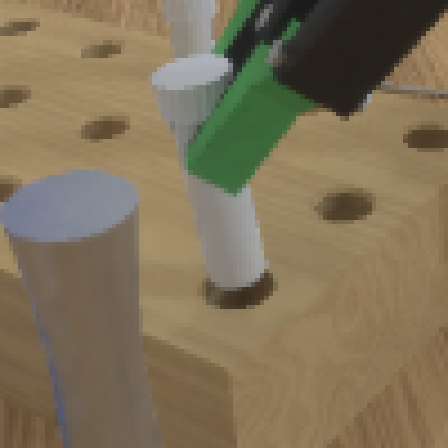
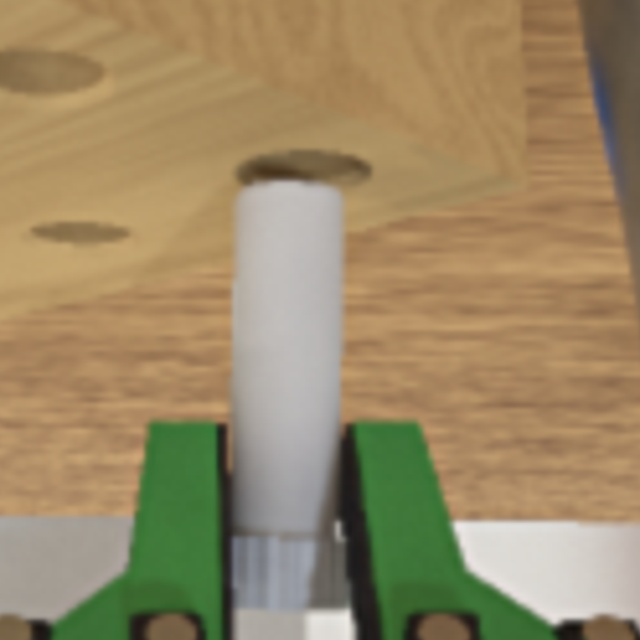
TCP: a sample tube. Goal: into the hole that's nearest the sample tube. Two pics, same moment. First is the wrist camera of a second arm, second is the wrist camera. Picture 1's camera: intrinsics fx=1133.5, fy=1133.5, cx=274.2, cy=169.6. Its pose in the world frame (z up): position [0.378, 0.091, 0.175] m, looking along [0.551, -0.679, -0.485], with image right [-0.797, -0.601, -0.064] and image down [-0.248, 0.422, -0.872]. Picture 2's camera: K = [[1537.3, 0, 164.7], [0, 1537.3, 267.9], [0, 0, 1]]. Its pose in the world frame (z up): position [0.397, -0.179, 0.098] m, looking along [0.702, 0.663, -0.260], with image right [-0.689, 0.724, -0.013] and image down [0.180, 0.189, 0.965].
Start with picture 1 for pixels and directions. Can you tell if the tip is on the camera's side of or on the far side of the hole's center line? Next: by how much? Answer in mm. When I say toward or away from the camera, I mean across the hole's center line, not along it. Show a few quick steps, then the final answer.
Picture 1: tip at (237, 273), hole at (237, 286)
Picture 2: tip at (290, 191), hole at (303, 173)
Let g be the gap along the axis, d the offset away from picture 1's camera, and s the offset to the right in picture 1
s ≈ 0.3 mm
In picture 1 it looks 2.8 mm out along the axis: 0.82 g + 0.57 d = 2.8
In picture 2 it looks -1.5 mm across the axis (right is positive): -0.99 d + 0.12 s = -1.5
Solving: g = 2.3 mm, d = 1.6 mm
Final answer: far side, 1.6 mm

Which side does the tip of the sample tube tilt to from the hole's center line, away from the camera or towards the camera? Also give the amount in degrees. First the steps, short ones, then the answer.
Tip at (237, 273)
30 mm back along its center line: (208, 146)
If it were straight, that would be at (225, 145)
The difference has a component of 1.2 px away from the camera
At about 2.38 px/mm, that's 1.2 / 2.38 = 0.5 mm
Its tail end leans asin(0.5 / 30) = 1° that way, so its tip points towards the camera
Final answer: towards, 1°

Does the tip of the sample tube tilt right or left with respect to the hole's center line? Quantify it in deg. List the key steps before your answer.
Tip at (237, 273)
30 mm back along its center line: (208, 146)
If it were straight, that would be at (225, 145)
The difference has a component of 16.9 px left
At about 5.15 px/mm, that's 16.9 / 5.15 = 3.3 mm
Its tail end leans asin(3.3 / 30) = 6° that way, so its tip points right
Final answer: right, 6°
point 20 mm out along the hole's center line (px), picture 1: (229, 203)
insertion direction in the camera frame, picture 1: [0.06, 0.87, 0.49]
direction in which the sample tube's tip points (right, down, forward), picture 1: [0.17, 0.86, 0.47]
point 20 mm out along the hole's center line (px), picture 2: (304, 344)
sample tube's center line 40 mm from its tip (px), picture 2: (282, 548)
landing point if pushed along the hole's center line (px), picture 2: (289, 172)
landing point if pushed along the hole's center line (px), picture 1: (238, 282)

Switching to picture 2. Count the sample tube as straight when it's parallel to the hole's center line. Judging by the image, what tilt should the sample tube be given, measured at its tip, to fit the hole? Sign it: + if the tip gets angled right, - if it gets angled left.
-2°
